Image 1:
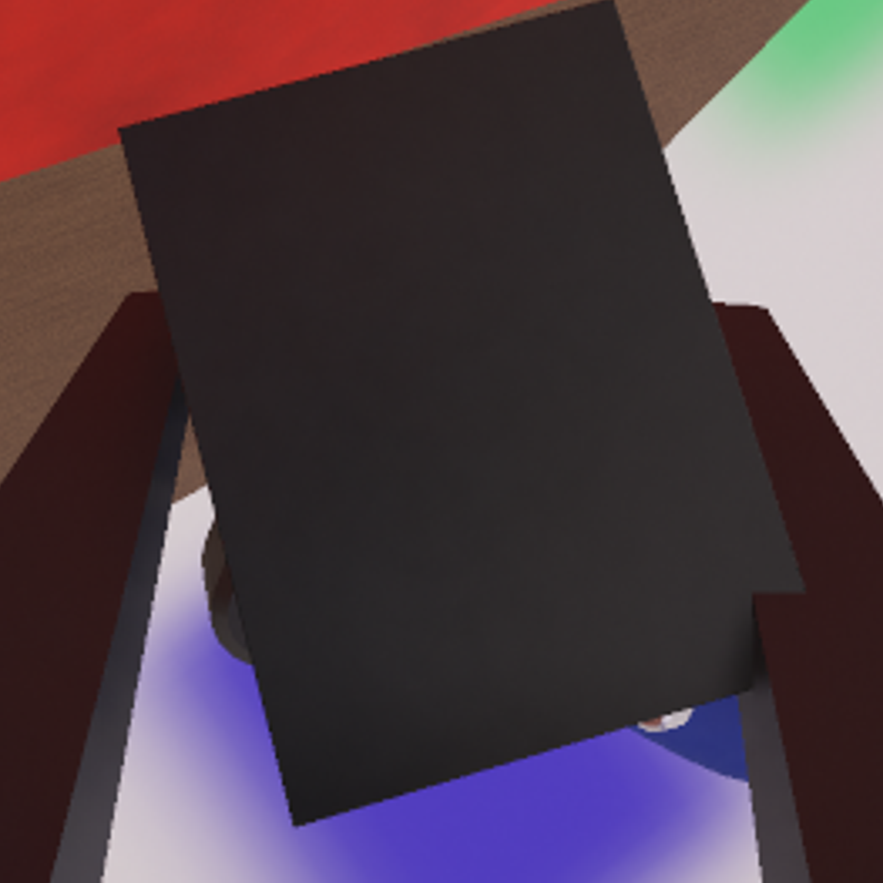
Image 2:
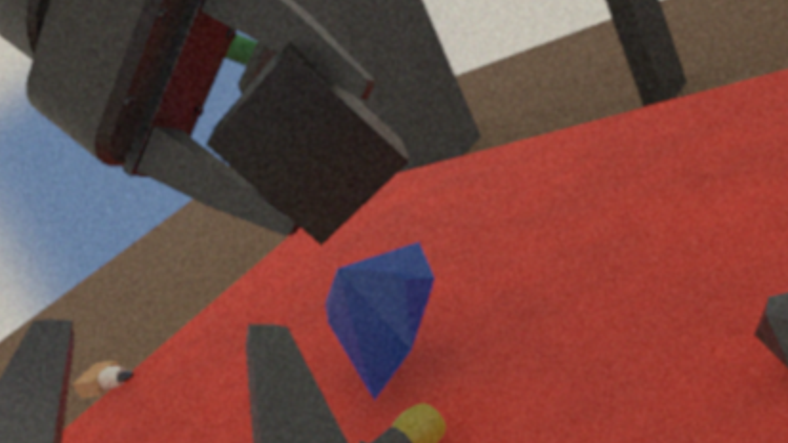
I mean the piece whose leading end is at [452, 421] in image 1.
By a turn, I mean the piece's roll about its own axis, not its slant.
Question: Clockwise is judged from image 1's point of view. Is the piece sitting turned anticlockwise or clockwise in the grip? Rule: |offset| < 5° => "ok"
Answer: Anticlockwise

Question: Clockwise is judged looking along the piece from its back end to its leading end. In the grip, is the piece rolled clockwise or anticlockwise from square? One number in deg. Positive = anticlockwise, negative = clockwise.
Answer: +17.2

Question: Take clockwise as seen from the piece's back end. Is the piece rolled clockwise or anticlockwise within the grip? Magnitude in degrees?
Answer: Anticlockwise, 17.2°
